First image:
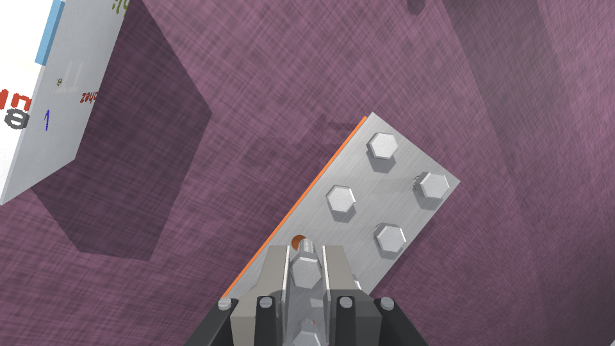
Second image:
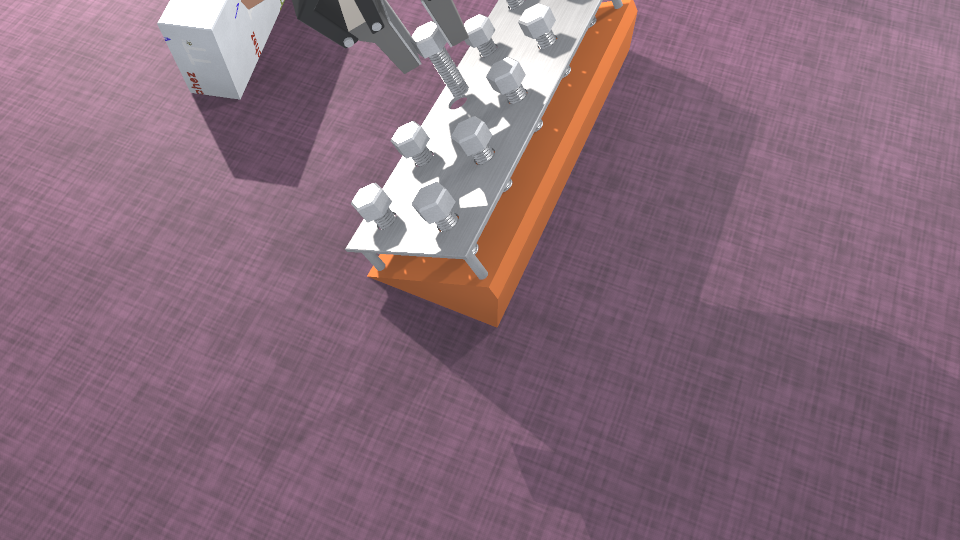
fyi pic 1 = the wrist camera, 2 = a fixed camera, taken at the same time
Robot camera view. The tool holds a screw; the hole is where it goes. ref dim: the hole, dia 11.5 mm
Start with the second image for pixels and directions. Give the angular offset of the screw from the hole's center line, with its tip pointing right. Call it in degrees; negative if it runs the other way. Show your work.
Tip at (460, 91)
30 mm back along its center line: (433, 47)
If it were straight, that would be at (432, 47)
The difference has a component of 0.6 px right
At about 1.98 px/mm, that's 0.6 / 1.98 = 0.3 mm
Its back end leans asin(0.3 / 30) = 1° that way, so its tip points left
=> -1
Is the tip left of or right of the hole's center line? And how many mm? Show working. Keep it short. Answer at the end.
Tip at (460, 91), hole at (457, 102)
Gap along the axis ≈ 4.4 mm
Pushed straight in, it lands at (464, 97)
Its miss has a component of 8.2 px right
Scale that way ≈ 1.87 px/mm
Offset = 8.2 / 1.87 = 4.4 mm
=> 4.4 mm right
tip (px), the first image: (306, 245)
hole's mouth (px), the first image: (299, 243)
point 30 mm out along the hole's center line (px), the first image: (297, 260)
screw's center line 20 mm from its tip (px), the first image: (306, 257)
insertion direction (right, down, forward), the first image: [0.01, -0.02, 1.00]
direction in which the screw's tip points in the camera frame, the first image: [0.00, -0.05, 1.00]
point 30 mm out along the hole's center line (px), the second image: (429, 58)
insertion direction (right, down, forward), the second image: [0.46, 0.60, 0.65]
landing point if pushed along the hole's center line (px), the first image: (306, 243)
